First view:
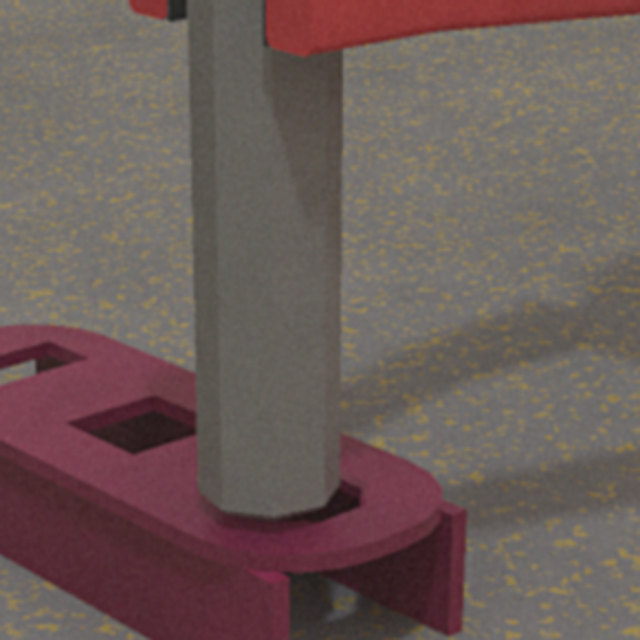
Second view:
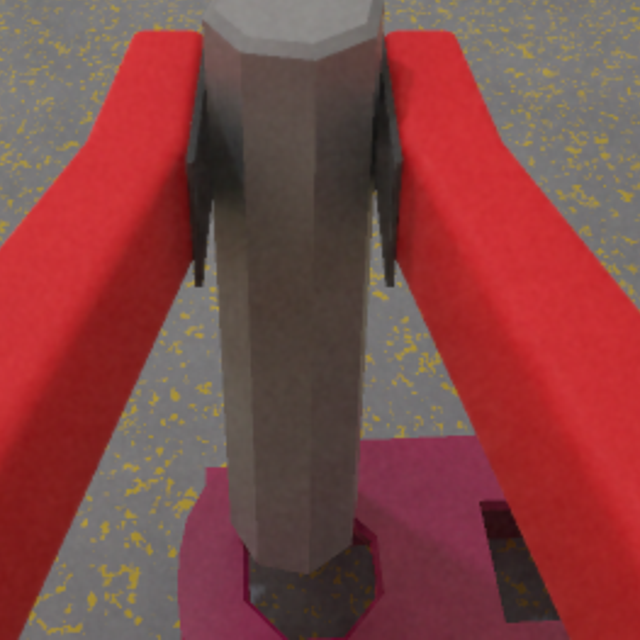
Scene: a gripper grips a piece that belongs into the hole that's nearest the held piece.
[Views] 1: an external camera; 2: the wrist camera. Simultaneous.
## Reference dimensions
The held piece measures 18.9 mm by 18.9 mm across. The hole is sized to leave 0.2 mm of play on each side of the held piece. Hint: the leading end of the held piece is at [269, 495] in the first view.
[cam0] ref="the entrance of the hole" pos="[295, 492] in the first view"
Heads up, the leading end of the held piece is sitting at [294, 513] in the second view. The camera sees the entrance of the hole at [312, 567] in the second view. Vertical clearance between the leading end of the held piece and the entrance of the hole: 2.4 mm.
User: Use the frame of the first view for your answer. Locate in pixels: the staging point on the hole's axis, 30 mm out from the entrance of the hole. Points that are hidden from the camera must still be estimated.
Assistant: [295, 298]
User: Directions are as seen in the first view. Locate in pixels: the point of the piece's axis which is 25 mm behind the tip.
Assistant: [267, 331]
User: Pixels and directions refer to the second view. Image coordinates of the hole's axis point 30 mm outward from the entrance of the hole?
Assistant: [314, 444]
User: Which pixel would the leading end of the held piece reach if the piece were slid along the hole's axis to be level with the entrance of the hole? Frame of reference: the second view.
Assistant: [294, 522]
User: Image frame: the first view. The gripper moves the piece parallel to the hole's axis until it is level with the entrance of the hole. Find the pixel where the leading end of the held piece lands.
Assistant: [269, 510]
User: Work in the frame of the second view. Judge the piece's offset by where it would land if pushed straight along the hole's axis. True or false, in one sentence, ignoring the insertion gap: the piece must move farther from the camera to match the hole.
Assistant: False, it must not move farther from the camera.
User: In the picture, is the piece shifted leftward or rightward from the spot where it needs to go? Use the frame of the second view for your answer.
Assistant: It's shifted leftward.
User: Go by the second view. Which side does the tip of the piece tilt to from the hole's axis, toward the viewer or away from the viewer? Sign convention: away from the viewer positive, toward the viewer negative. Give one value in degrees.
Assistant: 0
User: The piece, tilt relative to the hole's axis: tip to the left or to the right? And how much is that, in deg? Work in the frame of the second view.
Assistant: 0°
